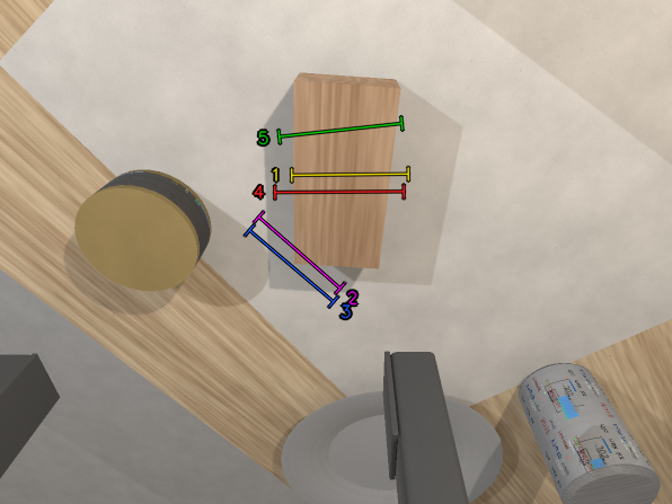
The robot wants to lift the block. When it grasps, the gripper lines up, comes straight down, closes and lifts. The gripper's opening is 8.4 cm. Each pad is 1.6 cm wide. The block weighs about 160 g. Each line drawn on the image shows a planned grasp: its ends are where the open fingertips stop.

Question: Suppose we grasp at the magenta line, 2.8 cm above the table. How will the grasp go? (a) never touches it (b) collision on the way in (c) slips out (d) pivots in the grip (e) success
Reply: c
